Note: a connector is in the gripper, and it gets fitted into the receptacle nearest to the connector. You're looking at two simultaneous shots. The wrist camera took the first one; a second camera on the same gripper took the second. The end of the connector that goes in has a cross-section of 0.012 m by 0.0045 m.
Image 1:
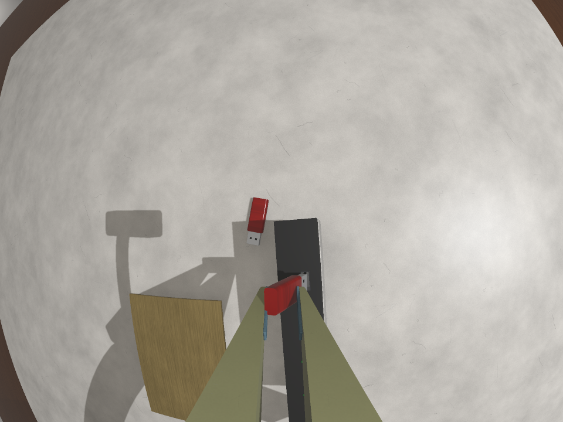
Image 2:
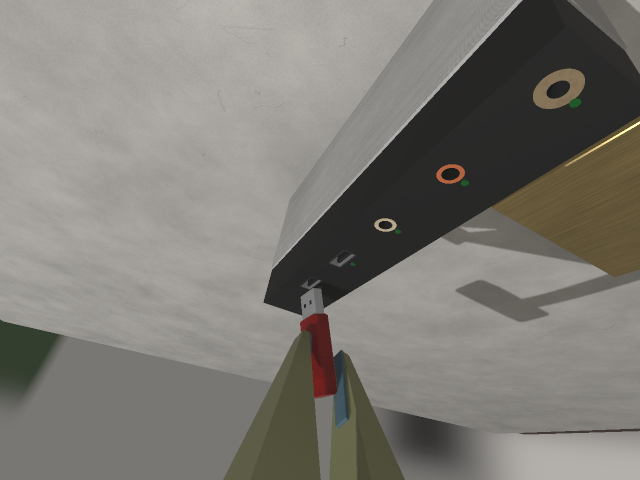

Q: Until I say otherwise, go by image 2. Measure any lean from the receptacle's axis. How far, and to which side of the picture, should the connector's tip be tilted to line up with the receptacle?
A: 16° to the right
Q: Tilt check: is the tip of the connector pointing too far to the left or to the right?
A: left
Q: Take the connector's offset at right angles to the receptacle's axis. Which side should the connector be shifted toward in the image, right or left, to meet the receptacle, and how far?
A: Left, 1 mm
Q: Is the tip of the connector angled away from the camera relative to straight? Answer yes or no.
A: no
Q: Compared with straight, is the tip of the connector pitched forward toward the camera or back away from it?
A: The tip is pitched forward toward the camera.
